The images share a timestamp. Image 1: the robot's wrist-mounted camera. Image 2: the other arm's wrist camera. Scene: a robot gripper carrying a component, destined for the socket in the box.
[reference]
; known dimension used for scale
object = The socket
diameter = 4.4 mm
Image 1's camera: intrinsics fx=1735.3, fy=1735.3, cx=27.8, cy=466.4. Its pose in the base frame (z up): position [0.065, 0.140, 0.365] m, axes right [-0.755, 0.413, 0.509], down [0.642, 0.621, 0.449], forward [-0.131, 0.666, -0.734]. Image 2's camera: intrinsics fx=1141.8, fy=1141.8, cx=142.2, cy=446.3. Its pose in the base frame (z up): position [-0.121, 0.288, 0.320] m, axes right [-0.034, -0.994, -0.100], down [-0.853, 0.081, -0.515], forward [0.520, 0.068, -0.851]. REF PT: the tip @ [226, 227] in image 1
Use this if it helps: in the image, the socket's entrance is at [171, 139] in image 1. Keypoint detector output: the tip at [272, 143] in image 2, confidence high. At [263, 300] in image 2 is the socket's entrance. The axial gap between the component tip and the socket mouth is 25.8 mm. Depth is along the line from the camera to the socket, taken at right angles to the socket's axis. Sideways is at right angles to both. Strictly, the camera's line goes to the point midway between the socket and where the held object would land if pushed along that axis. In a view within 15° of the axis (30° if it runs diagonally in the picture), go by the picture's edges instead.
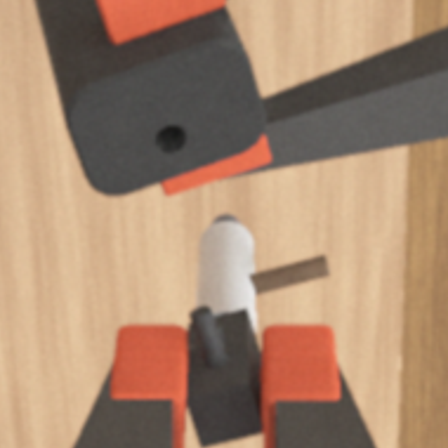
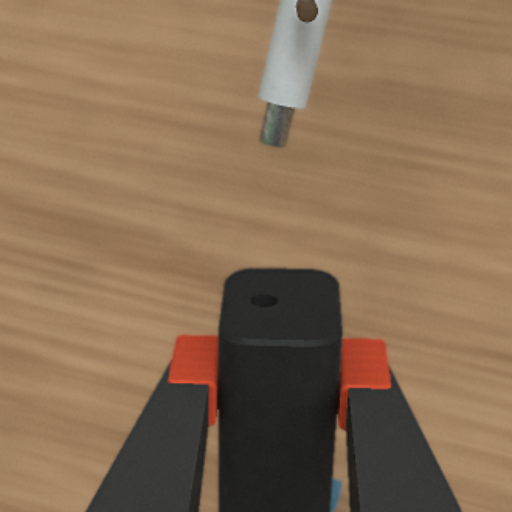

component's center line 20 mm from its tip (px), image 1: [225, 296]
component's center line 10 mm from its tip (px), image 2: [289, 71]
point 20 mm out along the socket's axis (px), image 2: [266, 176]
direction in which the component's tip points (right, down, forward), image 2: [-0.19, 0.88, 0.43]
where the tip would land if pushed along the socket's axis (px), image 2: [267, 309]
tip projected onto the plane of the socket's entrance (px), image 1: [189, 127]
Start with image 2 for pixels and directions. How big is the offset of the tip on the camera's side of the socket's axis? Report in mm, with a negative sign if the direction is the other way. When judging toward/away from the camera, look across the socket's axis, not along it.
2.9
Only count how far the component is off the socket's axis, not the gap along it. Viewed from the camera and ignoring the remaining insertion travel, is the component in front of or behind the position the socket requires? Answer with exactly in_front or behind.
in_front
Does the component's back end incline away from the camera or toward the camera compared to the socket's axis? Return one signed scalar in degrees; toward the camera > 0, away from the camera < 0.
-8.3
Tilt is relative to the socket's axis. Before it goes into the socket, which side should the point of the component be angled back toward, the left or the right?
It should be angled back toward the right.
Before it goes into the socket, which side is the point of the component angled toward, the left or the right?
It's angled toward the left.
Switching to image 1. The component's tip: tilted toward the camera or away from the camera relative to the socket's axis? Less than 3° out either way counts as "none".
away
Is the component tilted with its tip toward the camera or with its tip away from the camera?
It's tilted 12.2° with its tip away from the camera.
